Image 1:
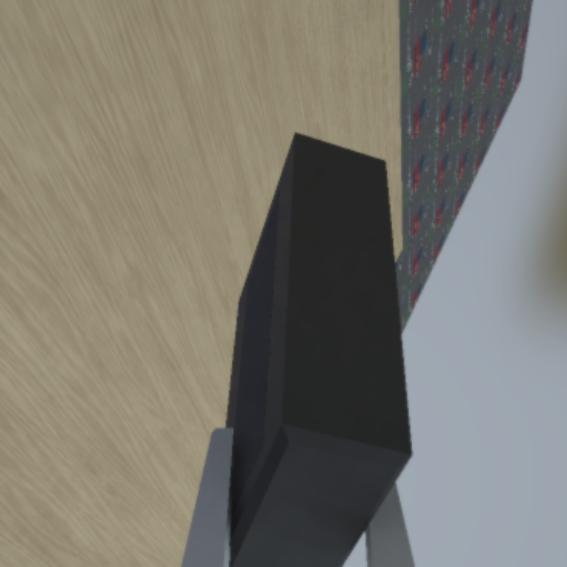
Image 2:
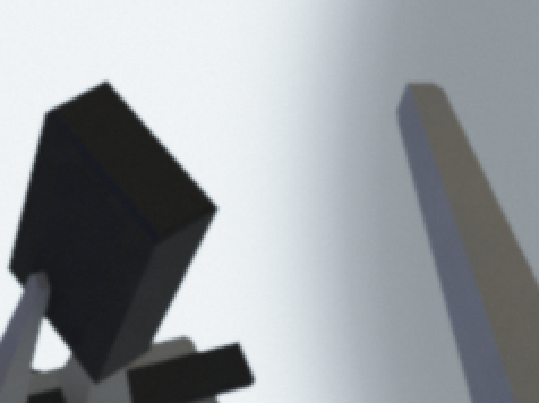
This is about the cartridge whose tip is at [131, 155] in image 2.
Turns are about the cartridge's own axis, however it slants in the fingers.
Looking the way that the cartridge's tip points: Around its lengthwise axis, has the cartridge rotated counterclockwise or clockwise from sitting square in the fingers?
Clockwise
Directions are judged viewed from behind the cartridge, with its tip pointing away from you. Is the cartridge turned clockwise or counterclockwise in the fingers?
Clockwise
